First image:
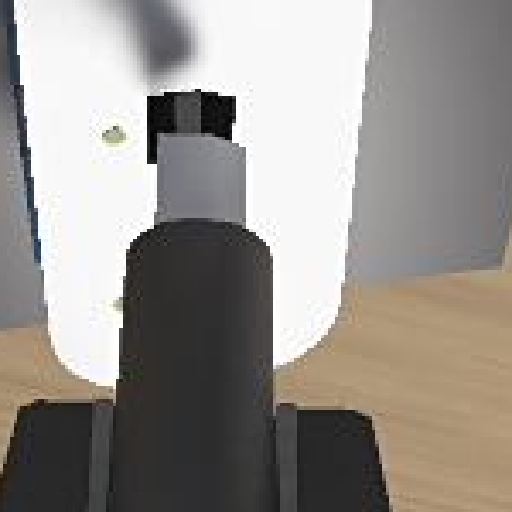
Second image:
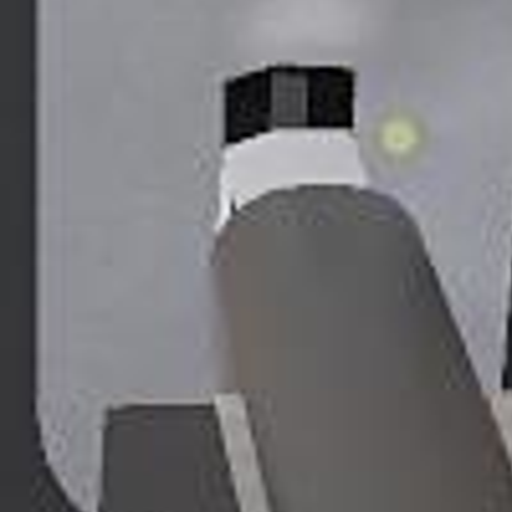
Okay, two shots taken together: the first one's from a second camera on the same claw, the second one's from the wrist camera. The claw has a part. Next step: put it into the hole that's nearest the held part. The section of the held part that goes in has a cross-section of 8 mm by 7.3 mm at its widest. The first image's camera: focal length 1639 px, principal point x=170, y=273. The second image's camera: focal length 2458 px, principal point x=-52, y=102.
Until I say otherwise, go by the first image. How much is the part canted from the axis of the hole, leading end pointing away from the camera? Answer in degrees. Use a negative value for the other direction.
2
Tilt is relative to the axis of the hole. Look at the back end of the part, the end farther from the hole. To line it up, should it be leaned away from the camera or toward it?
Away
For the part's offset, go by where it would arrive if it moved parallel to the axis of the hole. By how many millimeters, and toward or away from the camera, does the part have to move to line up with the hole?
1.0 mm away from the camera.
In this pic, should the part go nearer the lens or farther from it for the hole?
Farther
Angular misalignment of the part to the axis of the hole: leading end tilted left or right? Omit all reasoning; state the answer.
right
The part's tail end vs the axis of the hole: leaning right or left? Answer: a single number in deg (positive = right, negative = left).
-10
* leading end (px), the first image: x=201, y=166
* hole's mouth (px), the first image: x=190, y=125
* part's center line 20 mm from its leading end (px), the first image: x=196, y=353
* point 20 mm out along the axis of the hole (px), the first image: x=230, y=301
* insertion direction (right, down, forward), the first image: [-0.15, -0.76, 0.64]
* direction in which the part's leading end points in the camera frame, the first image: [0.03, -0.76, 0.65]
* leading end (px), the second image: x=281, y=189
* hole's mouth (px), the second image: x=287, y=128
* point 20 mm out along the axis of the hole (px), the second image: x=271, y=292
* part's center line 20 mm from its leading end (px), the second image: x=335, y=372
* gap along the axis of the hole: 6.0 mm
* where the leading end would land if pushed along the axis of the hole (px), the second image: x=286, y=143
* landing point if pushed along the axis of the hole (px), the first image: x=190, y=117
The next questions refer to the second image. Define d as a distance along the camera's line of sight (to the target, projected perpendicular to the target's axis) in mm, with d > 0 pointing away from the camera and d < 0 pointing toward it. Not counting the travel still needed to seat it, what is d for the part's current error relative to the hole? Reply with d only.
1.0
